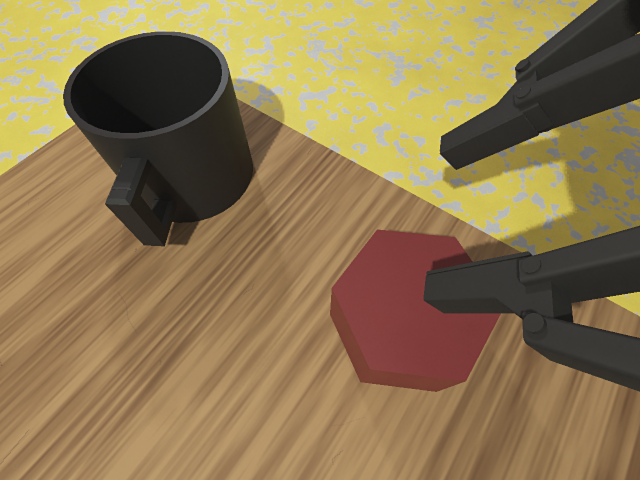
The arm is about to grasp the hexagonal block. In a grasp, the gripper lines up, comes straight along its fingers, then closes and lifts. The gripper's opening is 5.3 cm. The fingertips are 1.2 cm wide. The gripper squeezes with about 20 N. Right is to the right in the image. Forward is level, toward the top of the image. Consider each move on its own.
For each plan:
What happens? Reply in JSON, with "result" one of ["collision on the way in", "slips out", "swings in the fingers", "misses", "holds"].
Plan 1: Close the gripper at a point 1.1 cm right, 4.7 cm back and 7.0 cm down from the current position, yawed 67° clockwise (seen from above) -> {"result": "collision on the way in"}
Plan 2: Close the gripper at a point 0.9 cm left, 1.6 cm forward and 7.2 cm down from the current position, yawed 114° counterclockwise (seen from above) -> {"result": "slips out"}
